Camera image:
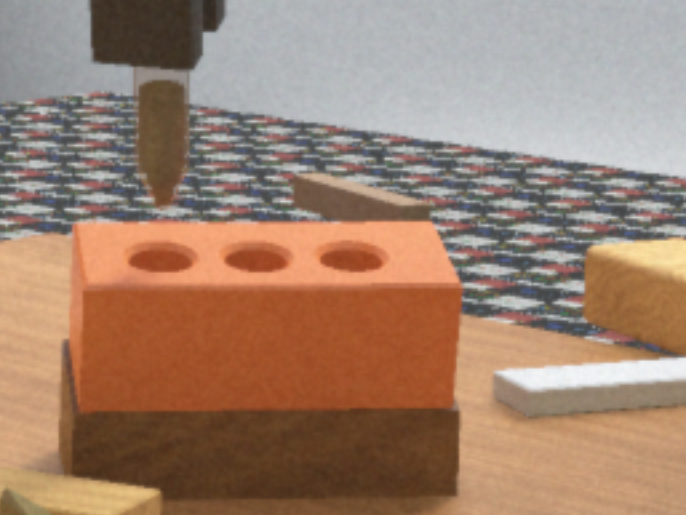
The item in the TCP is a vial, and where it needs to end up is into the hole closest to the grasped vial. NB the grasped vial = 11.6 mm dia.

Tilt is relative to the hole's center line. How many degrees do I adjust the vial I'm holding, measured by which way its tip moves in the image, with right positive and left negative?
-3°
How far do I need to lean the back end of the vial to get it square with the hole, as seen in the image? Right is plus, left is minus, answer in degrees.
3°
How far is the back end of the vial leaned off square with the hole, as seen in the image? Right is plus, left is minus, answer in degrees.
-3°
